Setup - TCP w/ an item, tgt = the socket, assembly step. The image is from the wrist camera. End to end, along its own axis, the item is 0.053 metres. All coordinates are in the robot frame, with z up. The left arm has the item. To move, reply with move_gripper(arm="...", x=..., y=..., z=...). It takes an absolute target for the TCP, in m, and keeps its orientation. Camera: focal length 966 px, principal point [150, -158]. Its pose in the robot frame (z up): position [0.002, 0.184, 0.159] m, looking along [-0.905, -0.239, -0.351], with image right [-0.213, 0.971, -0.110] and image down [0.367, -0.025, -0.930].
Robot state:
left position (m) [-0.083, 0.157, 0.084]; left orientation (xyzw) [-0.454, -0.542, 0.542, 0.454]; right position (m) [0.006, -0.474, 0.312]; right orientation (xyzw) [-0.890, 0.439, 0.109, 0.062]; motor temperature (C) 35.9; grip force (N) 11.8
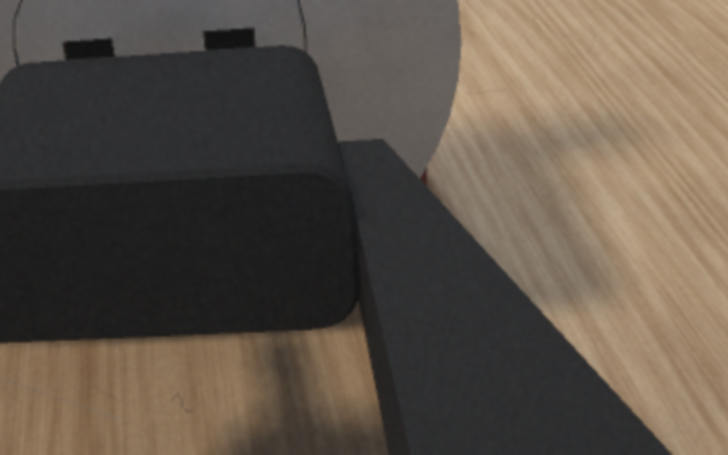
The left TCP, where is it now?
[-0.083, 0.157, 0.084]

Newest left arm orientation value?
[-0.454, -0.542, 0.542, 0.454]

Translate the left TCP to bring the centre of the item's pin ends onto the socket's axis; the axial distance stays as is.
move_gripper(arm="left", x=-0.083, y=0.156, z=0.085)

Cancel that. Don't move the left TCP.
move_gripper(arm="left", x=-0.083, y=0.157, z=0.084)
